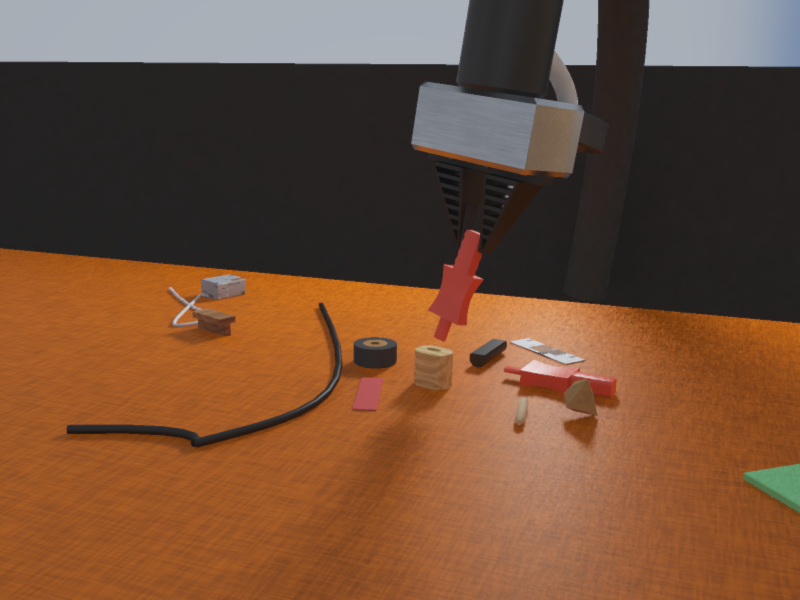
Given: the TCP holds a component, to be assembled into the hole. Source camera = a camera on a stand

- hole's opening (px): [433, 349]
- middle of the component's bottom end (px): [439, 339]
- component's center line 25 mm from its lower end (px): [450, 307]
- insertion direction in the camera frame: [-0.02, 0.97, 0.25]
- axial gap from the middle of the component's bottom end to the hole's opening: 8.0 mm
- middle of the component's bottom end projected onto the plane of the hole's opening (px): [438, 349]
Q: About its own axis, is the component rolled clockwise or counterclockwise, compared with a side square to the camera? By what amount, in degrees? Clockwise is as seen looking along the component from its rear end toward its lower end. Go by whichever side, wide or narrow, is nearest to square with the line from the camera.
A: Unclear from this view: somewhere between 37.0° clockwise and 4.0° clockwise. I'd look again from closer, or from another side.
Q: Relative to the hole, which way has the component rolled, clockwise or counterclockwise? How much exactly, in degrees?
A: Can't tell exactly from this view: probably between 12.0° clockwise and 20.0° counterclockwise. A closer look or another angle would help.
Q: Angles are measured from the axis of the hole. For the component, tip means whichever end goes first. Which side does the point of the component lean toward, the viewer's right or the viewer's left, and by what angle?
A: The viewer's left, 17.8°
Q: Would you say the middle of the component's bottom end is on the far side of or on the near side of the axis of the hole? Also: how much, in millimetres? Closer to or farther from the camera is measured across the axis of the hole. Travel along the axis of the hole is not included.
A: Unclear from this view: somewhere between 5.0 mm to the near side and 6.0 mm to the far side. A closer look or another angle would help.
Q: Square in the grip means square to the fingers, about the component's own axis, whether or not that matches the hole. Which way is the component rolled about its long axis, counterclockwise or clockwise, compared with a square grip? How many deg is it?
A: Unclear from this view: somewhere between 2.0° counterclockwise and 35.0° counterclockwise. I'd look again from closer, or from another side.
